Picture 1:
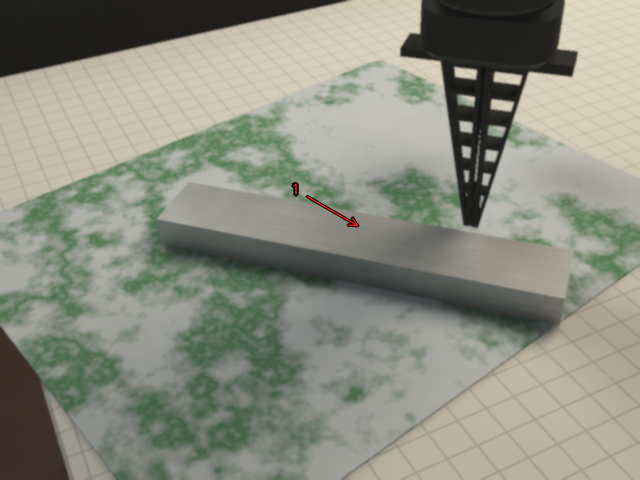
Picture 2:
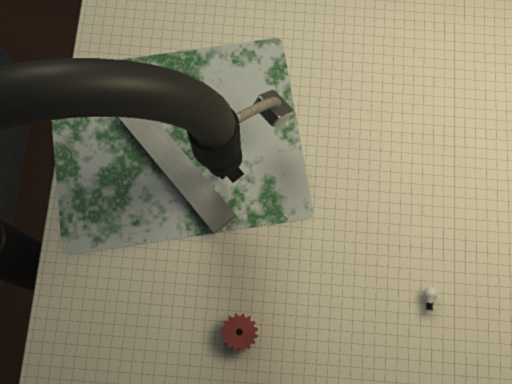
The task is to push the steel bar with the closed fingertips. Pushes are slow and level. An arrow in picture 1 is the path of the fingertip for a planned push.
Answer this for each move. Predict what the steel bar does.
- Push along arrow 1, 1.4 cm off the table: It slides along with almost no turn.
